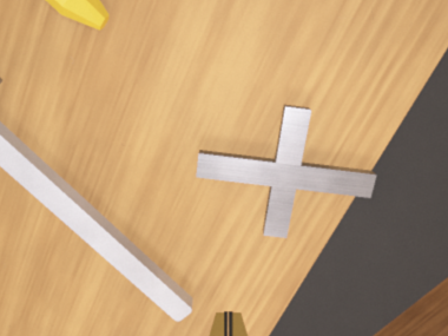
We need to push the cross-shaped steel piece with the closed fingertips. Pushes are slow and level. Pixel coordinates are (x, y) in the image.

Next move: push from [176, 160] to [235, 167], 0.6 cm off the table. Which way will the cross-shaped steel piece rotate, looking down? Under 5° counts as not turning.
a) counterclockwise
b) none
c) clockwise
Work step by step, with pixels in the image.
In the image, it goes mostly right.
The center of mass is at [285, 173].
The push's line passes through the center of mass.
Pushing right, through the center of mass, slides it with almost no turn.
Answer: b
